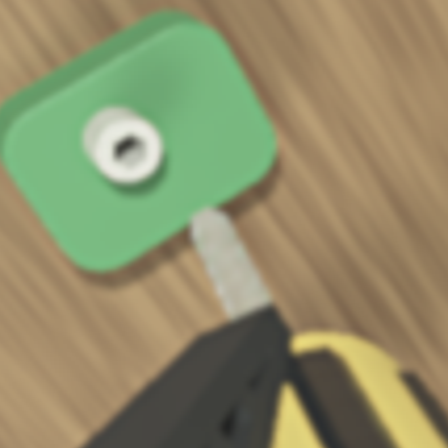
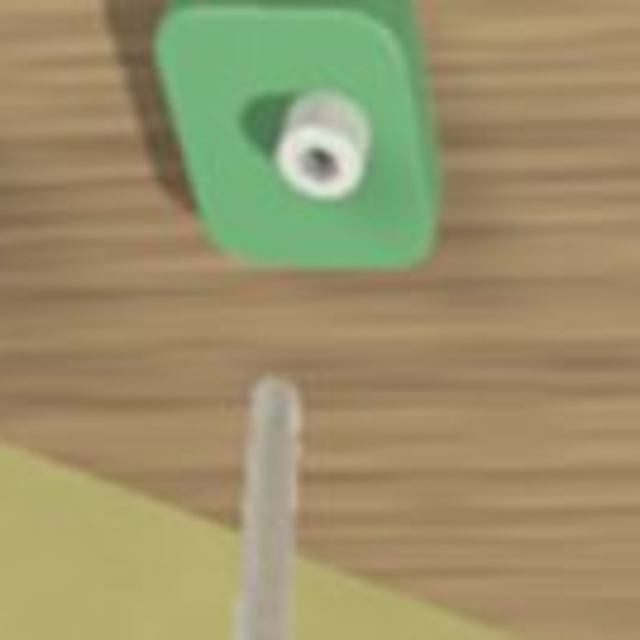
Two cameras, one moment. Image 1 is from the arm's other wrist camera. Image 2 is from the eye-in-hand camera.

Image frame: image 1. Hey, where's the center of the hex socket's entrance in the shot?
(130, 151)

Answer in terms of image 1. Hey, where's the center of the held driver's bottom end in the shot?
(208, 224)

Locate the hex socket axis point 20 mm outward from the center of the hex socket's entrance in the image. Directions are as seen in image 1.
(170, 188)

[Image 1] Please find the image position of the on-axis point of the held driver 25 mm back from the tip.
(232, 272)

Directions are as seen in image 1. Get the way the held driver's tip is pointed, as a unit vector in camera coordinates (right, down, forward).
[-0.36, -0.29, 0.88]

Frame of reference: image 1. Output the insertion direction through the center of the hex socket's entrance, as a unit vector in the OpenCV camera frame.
[-0.55, -0.36, 0.75]

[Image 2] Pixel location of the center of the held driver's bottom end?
(276, 394)

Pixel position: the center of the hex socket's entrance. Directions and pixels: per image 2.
(318, 165)

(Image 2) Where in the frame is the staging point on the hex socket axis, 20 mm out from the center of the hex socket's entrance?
(290, 268)

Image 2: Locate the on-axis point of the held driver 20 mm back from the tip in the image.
(270, 500)

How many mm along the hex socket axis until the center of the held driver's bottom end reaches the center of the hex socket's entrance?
43.1 mm

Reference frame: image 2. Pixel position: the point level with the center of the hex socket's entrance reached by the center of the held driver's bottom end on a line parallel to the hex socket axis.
(338, 159)

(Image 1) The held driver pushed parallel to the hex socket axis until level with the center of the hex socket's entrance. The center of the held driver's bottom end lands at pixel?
(116, 140)

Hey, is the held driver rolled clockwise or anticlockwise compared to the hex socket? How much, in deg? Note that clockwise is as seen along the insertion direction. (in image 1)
Can't tell exactly from this view: probably between 6° clockwise and 24° anticlockwise. A closer look or another angle would help.

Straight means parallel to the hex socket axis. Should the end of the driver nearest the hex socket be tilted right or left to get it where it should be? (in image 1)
left

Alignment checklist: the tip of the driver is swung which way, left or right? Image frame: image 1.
right

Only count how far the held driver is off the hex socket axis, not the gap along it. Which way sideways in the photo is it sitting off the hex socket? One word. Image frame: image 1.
left

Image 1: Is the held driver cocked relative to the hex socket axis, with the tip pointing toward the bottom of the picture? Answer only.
yes

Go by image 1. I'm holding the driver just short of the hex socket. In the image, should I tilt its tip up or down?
Up

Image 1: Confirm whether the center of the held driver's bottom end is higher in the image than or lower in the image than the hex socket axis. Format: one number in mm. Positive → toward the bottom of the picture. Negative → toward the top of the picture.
-2.3

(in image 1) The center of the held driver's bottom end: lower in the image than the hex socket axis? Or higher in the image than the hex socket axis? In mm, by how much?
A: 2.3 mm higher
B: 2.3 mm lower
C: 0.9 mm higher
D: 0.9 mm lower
A

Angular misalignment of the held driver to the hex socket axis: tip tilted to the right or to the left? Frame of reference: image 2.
left

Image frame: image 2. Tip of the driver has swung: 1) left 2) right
1
